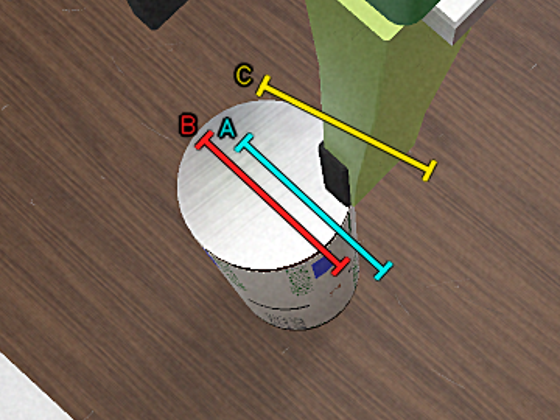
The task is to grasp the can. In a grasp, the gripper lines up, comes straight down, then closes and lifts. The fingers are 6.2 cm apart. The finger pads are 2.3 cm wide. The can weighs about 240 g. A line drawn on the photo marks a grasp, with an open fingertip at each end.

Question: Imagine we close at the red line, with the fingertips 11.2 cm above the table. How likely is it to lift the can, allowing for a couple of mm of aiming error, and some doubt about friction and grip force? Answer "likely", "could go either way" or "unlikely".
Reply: likely
